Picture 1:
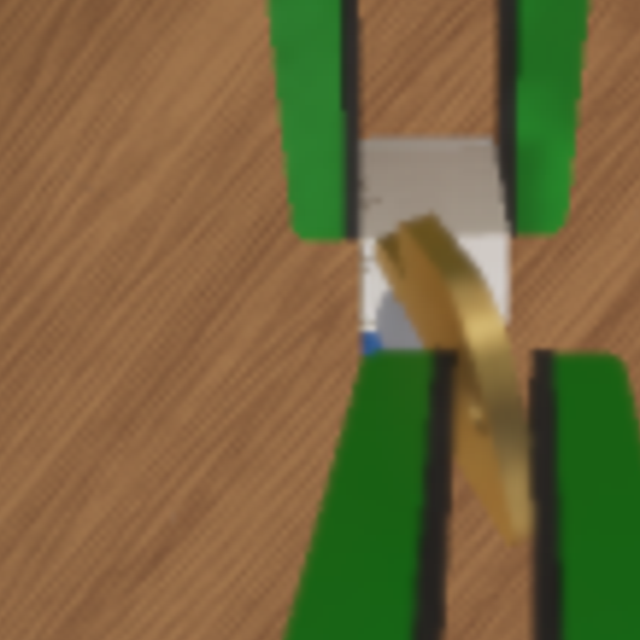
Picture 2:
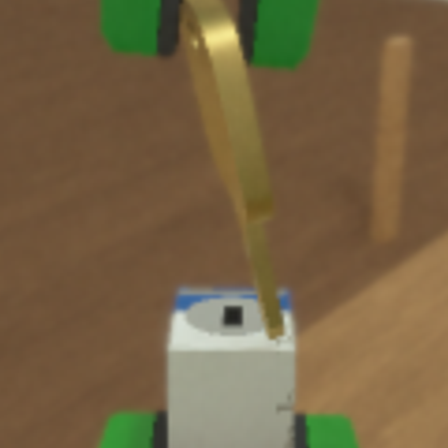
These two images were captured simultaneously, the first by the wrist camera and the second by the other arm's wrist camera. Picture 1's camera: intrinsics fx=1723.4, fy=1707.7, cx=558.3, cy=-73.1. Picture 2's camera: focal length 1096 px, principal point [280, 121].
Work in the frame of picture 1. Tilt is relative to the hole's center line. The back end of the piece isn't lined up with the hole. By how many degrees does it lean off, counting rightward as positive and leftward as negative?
+13°
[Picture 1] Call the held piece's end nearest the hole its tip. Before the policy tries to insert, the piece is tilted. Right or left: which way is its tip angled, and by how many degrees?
Left, 13 degrees
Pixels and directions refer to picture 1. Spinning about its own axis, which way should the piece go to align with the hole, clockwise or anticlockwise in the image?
It should go clockwise.
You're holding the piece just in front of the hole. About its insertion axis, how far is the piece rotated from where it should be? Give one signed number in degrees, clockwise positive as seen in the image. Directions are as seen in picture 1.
-11°
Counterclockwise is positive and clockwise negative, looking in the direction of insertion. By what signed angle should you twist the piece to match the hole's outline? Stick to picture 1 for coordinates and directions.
-11°
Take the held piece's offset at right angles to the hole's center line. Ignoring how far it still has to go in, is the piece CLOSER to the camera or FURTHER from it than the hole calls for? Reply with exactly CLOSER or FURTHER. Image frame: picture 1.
CLOSER
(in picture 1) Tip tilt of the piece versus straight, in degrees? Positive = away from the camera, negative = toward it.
+11°
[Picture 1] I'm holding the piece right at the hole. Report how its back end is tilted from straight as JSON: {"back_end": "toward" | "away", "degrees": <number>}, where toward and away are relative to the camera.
{"back_end": "toward", "degrees": 11}
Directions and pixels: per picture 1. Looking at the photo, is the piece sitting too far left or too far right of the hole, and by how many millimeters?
Too far left, 5 mm
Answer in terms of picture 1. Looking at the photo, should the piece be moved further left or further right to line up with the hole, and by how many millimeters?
Further right, 5 mm
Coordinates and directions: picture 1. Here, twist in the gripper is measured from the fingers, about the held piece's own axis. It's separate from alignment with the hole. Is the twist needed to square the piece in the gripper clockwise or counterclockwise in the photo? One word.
clockwise
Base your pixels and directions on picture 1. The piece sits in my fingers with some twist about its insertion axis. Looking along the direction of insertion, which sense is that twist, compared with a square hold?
Counterclockwise
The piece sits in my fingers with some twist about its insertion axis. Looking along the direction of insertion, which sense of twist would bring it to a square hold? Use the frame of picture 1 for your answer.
Clockwise
